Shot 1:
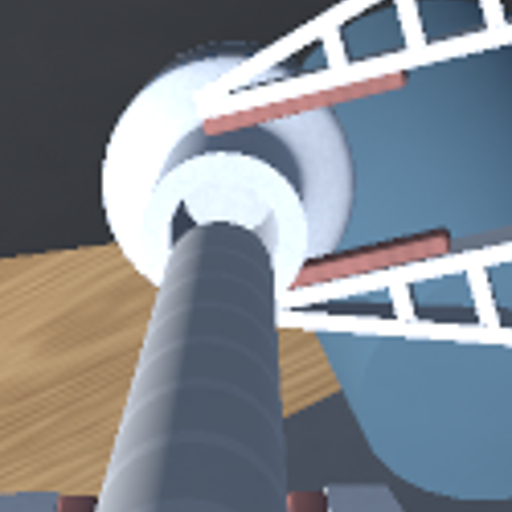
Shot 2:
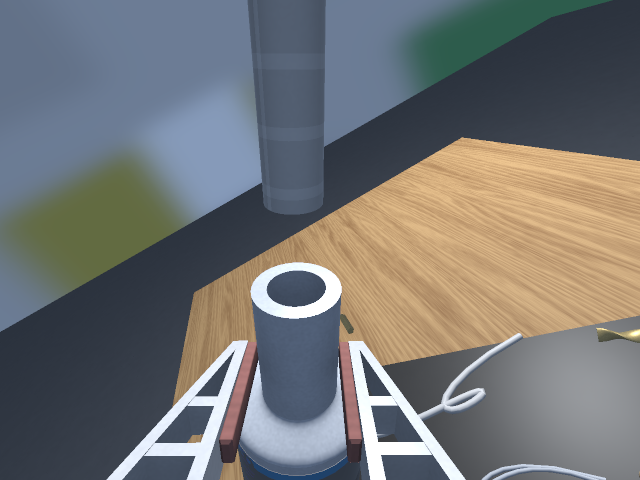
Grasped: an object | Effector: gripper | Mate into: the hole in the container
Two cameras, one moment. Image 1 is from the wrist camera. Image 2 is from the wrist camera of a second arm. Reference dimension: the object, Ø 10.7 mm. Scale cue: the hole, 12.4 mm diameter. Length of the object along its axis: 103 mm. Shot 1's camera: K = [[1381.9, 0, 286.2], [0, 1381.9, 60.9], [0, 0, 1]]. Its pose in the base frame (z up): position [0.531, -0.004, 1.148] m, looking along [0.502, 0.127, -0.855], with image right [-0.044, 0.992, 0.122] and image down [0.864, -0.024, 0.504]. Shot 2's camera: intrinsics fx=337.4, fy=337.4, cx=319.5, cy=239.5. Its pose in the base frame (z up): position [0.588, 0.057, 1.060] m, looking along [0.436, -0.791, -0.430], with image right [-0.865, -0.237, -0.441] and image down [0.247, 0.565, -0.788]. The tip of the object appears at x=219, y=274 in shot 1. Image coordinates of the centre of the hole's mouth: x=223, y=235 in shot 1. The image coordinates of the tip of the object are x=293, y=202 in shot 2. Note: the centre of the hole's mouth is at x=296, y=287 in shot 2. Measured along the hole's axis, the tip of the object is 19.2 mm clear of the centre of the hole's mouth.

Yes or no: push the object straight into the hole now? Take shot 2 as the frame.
Yes. It's lined up and straight, so guide it straight in.
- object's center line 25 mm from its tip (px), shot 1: x=211, y=346
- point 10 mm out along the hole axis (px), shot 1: x=221, y=254
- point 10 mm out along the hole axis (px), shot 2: x=295, y=246
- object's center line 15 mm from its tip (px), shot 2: x=290, y=115
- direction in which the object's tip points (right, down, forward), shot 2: [-0.01, 0.87, 0.49]
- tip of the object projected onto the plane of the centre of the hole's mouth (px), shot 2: x=296, y=287
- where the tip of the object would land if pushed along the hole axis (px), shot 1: x=223, y=235
